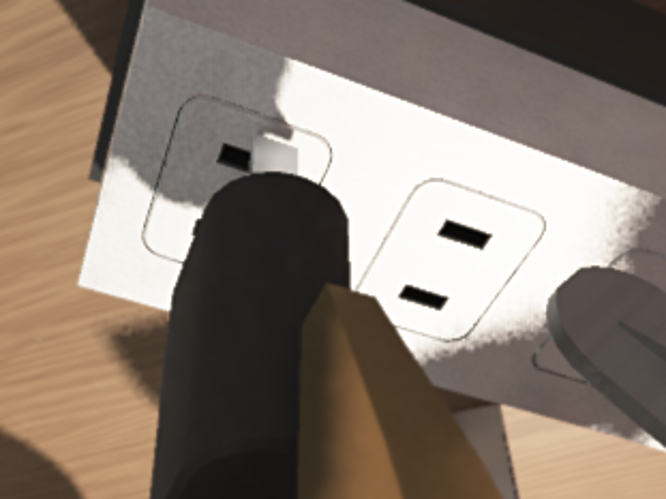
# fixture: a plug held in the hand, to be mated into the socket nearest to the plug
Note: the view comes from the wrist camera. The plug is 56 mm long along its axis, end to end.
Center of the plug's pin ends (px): (259, 180)
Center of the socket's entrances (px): (232, 199)
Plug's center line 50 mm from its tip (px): (247, 484)
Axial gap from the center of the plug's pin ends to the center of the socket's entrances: 0.8 mm
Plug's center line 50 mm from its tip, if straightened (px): (250, 457)
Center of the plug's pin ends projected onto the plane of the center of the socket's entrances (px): (259, 176)
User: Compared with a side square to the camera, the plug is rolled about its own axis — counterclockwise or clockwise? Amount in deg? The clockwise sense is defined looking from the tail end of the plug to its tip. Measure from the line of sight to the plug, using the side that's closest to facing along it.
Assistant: Clockwise, 18°
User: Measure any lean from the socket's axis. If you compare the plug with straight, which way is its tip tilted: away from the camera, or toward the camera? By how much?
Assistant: Toward the camera, 6 degrees
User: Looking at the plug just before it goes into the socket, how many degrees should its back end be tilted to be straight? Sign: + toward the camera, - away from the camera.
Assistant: +6°
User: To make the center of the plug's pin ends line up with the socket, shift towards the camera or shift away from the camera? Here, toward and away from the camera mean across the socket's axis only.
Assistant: Away
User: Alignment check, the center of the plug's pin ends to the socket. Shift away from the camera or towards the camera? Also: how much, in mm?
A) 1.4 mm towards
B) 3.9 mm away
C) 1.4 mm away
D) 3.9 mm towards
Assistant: B
